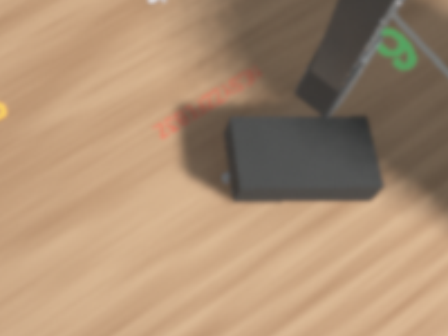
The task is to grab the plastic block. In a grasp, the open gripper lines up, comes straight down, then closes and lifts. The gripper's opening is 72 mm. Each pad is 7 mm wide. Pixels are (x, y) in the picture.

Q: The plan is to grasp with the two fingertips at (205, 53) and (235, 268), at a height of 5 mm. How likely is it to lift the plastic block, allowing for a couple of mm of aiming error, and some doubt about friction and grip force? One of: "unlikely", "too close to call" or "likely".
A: too close to call
